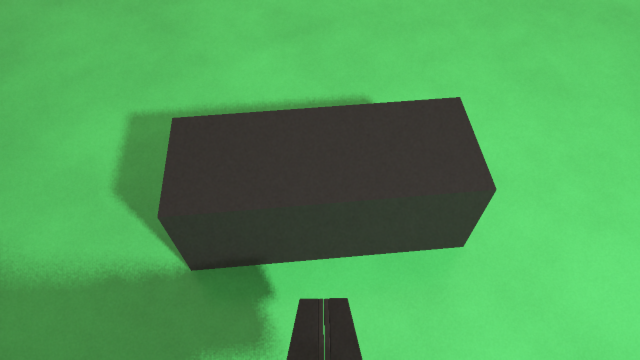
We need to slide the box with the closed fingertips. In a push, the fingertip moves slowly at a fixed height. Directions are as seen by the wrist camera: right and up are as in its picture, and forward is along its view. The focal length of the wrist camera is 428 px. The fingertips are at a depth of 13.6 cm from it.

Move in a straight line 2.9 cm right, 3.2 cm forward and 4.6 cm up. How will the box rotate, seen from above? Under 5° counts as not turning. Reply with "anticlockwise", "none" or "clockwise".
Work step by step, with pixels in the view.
The push goes from [323, 318] to [397, 175].
In the view, it goes mostly up.
The center of mass is at [323, 185]. Projected to the push's height, it's at [323, 162].
The push's line passes right of the center of mass.
Pushing up, right of the center of mass, turns it counterclockwise.
Answer: anticlockwise

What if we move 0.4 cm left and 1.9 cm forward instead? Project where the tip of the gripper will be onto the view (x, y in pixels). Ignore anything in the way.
[313, 301]
